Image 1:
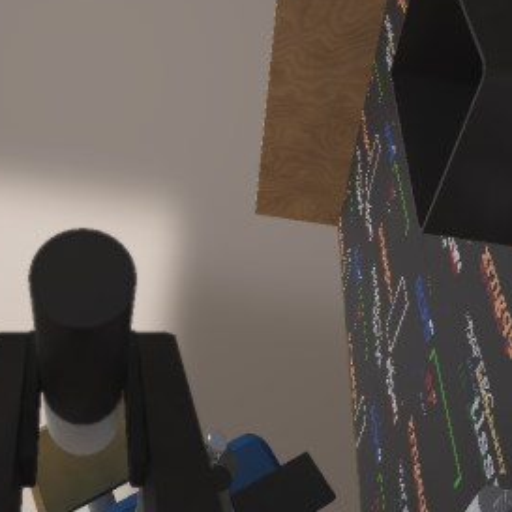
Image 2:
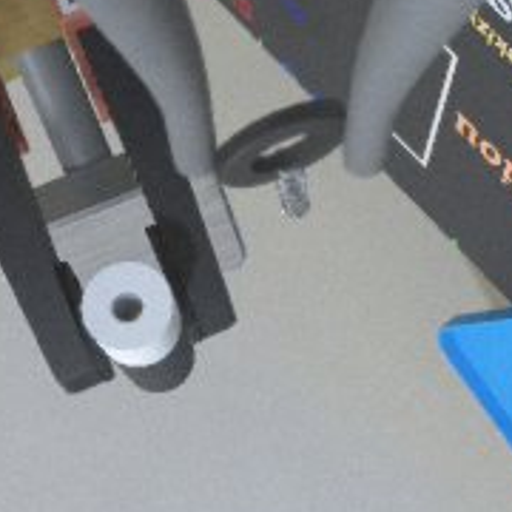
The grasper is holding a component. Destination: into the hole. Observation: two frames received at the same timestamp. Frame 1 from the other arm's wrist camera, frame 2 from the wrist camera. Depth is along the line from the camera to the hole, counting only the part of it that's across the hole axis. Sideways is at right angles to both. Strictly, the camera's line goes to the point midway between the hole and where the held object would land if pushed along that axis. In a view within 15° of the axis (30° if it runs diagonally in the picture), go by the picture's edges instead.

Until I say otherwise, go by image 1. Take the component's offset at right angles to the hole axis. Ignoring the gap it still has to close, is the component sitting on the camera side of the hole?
No
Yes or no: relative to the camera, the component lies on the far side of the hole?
Yes
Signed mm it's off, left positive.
-25.8 mm
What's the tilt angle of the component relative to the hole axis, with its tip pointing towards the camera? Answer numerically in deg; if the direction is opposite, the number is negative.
-3
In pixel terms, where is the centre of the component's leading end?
[217, 440]
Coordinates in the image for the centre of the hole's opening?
[82, 412]
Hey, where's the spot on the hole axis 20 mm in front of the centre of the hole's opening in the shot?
[82, 445]
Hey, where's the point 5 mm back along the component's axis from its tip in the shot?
[212, 448]
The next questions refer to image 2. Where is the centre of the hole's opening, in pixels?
[127, 305]
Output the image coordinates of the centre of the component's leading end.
[296, 205]
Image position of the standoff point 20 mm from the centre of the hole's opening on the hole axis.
[109, 276]
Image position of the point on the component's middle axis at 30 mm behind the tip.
[281, 136]
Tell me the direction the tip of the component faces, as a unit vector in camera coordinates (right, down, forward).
[0.00, 0.26, 0.97]
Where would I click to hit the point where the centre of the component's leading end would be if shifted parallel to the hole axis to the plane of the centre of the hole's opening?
[294, 236]
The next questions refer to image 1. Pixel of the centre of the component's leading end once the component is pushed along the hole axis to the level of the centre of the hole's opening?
[232, 411]
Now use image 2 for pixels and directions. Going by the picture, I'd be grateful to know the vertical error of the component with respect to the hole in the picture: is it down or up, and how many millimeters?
Up, 11.3 mm
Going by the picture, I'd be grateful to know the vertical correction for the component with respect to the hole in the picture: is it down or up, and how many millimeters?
Down, 11.3 mm
